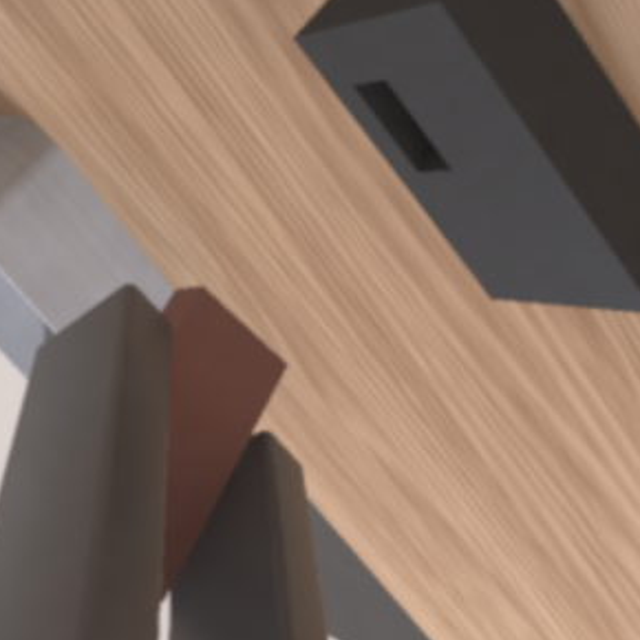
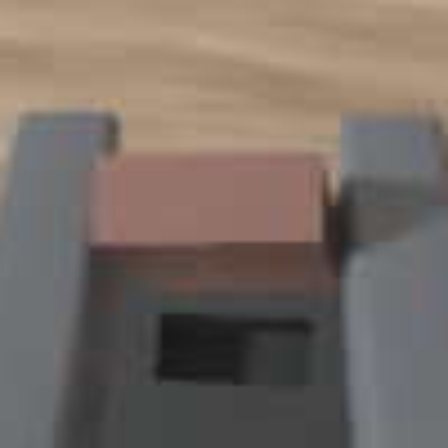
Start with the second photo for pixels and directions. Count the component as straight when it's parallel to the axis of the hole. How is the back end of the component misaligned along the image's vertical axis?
Tilted down
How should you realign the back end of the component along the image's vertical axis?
Tilt it up
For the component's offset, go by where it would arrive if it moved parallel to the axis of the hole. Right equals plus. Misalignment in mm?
1.7 mm
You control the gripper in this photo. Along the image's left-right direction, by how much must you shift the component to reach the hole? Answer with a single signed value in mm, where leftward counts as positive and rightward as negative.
+1.7 mm
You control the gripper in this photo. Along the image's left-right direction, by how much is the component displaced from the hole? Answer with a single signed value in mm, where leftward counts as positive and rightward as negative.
-1.7 mm
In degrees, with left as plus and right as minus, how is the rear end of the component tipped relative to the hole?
+5°
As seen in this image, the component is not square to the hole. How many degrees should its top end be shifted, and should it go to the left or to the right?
5 degrees, to the right
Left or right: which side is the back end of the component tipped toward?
Left
